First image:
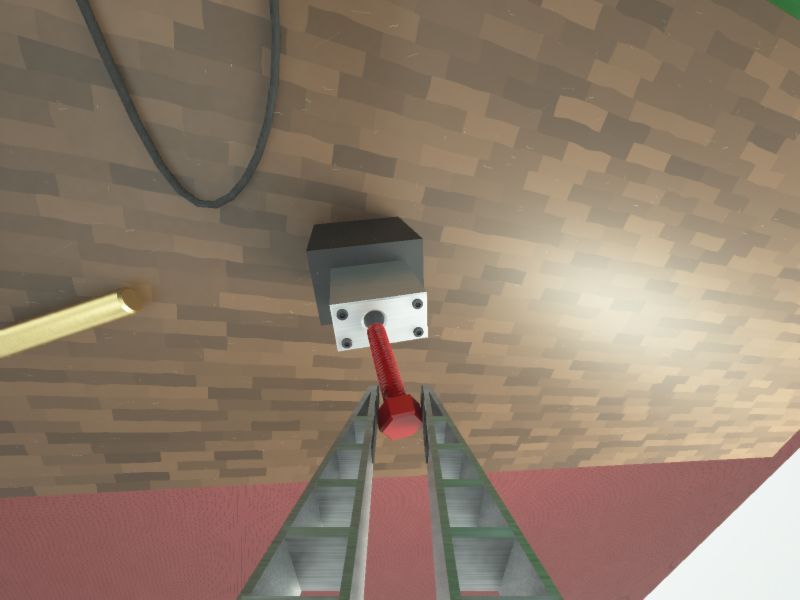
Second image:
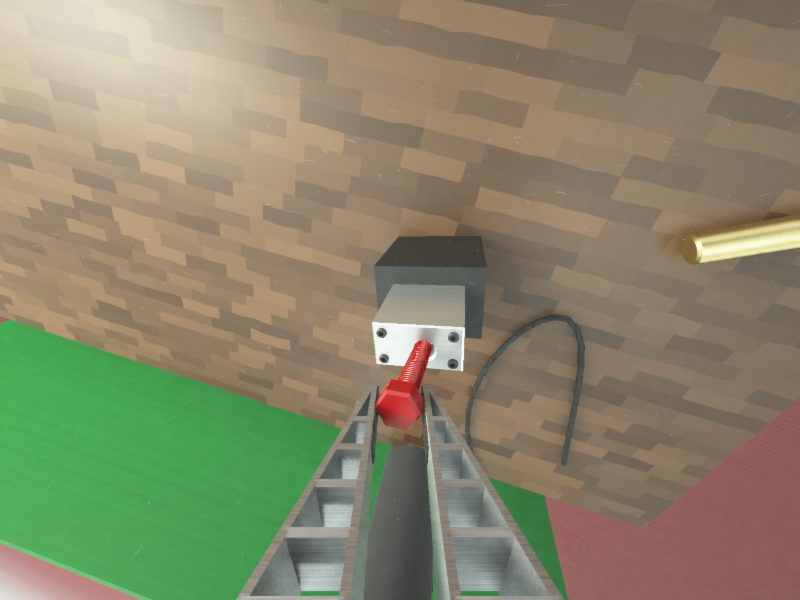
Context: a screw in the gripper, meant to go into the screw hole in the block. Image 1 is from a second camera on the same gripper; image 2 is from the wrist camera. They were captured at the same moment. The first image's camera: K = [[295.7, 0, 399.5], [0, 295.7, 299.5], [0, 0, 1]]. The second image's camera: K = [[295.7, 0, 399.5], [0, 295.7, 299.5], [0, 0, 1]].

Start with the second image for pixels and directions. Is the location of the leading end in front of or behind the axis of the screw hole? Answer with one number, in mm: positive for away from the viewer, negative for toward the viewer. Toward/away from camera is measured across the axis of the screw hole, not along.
-3.9

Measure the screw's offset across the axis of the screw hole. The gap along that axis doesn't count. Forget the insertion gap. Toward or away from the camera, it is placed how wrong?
Too much toward the camera

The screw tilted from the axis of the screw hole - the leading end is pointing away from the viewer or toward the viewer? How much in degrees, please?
10° away

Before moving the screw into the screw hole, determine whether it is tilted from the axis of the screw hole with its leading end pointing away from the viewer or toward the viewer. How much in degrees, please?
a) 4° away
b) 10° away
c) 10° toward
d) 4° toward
b

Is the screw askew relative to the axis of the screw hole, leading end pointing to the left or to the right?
right

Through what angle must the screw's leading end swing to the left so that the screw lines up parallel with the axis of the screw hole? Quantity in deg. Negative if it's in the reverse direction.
+4

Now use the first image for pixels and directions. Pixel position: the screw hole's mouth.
(374, 321)

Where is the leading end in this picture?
(375, 330)

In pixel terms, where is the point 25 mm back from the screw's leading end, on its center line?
(385, 365)

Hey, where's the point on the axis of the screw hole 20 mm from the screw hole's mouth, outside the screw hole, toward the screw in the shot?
(379, 342)

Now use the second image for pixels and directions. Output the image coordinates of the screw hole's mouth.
(424, 351)

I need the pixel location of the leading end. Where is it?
(423, 347)

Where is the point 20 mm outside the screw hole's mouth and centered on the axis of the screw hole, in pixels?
(419, 374)

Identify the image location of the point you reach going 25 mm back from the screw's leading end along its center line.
(414, 370)

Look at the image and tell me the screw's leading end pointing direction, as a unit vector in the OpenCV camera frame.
[0.25, -0.26, 0.93]

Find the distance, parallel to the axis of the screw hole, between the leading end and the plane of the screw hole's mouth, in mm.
2.7 mm

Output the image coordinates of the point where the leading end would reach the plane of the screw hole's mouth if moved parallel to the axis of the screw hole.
(424, 345)

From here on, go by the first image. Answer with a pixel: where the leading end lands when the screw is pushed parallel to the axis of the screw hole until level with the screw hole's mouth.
(375, 327)
